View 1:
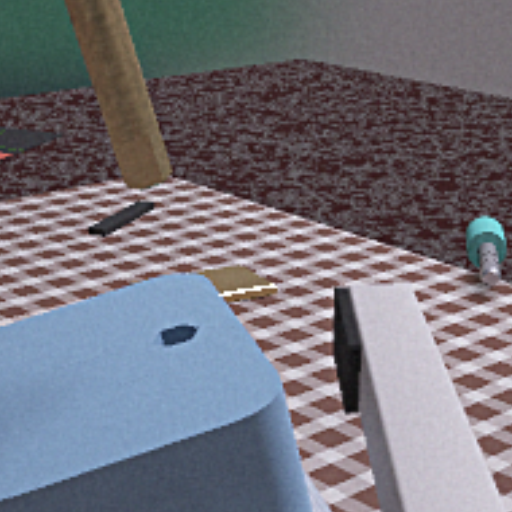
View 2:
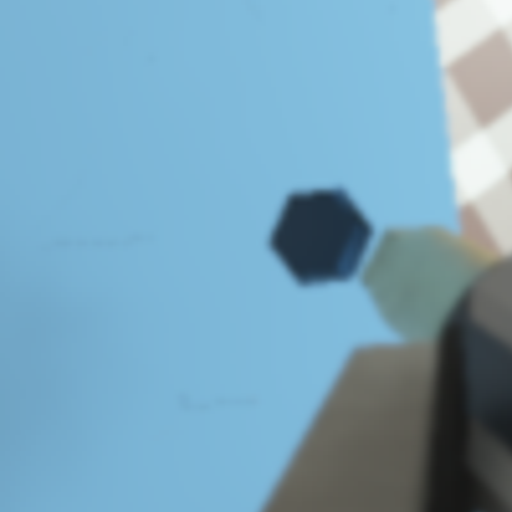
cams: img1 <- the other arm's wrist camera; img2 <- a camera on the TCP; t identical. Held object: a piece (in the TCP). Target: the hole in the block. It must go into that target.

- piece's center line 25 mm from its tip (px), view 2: [456, 304]
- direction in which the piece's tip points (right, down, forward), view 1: [0.27, 0.86, 0.44]
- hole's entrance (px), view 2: [321, 236]
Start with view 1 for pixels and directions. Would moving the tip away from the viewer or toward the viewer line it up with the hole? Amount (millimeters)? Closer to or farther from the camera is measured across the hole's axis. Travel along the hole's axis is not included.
1 mm away
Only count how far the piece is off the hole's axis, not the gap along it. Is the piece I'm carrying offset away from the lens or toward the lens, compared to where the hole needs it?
It's offset toward the lens.
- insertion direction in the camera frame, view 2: [-0.27, -0.06, 0.96]
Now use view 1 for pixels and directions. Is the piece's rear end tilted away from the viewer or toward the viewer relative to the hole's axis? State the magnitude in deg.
1° toward
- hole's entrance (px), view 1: [175, 335]
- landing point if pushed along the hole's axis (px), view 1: [191, 333]
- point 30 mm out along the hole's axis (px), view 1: [137, 197]
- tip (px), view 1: [150, 182]
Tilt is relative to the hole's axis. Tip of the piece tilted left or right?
Right
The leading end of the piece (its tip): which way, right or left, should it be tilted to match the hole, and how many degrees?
Left, 2°
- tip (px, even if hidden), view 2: [414, 275]
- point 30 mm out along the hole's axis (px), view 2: [371, 257]
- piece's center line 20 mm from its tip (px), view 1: [118, 81]
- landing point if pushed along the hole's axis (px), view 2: [355, 251]
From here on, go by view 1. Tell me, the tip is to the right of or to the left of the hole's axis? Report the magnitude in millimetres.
3 mm right
